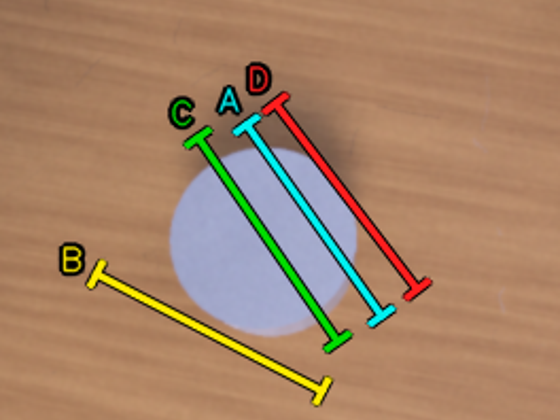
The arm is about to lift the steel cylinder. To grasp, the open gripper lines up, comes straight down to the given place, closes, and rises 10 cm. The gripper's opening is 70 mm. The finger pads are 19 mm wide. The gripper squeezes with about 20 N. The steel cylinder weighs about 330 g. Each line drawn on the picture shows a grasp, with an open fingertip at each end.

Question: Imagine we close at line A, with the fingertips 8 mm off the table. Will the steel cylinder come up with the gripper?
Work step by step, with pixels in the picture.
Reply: Open fingertips: (246, 124) and (381, 316)
Way in: clear.
The fingers overlap it by 13 mm from their tips.
Width at the pads: 47 mm
Once gripped, the pads press on it about 15° from head-on.
Weight: about 330 g
Center of mass: (268, 244), 15 mm horizontally from the middle of where it's gripped
The pads can hold that.
Answer: Yes.
